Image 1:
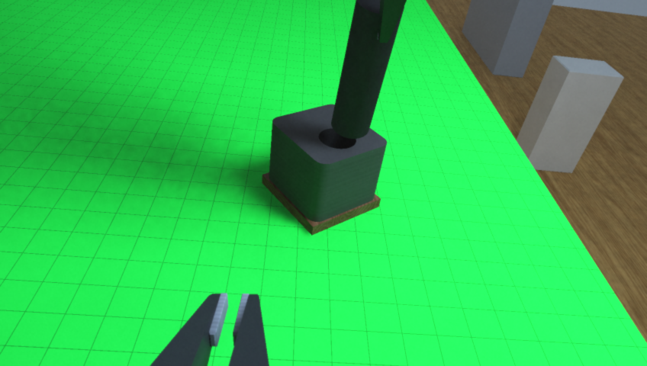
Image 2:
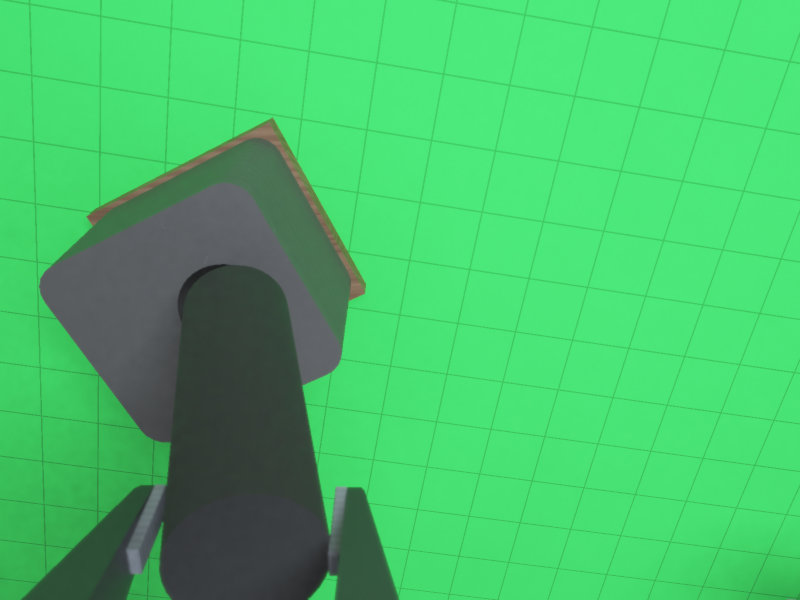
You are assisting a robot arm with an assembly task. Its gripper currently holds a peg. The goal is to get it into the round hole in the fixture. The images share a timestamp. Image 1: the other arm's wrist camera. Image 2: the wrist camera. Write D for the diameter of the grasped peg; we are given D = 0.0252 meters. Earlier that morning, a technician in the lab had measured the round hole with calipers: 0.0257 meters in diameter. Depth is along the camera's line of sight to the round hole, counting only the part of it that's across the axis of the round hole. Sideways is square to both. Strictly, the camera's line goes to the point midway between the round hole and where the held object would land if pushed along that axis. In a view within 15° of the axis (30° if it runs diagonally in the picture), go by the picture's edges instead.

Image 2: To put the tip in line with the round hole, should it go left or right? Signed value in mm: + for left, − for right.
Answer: 2.6

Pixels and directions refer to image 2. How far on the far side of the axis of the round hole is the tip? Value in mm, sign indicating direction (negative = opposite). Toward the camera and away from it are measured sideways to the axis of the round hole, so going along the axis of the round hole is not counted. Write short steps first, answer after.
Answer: Image 2: tip at (236, 312), round hole at (226, 309)
Image 1: tip at (350, 125), round hole at (337, 138)
Let g be the gap along the axis, d the offset away from image 2's camera, and s the offset to the right in image 2
s ≈ 2.6 mm
In image 2 it looks -0.2 mm out along the axis: 0.47 g + 0.88 d - 0.01 s = -0.2
In image 1 it looks 9.7 mm out along the axis: 0.85 g + 0.09 d - 0.51 s = 9.7
Solving: g = 13.8 mm, d = -7.6 mm
=> -7.6
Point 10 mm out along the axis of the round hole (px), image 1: (339, 125)
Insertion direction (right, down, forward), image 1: [-0.12, 0.79, 0.60]
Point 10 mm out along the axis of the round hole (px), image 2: (218, 326)
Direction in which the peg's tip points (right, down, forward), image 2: [-0.20, -0.42, 0.88]
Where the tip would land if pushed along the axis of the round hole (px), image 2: (246, 290)
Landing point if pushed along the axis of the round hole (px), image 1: (347, 142)

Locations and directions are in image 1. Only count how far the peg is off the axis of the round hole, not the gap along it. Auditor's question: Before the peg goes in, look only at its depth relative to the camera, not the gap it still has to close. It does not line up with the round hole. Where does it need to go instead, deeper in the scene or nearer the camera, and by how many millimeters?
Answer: Deeper in the scene, 3.7 mm
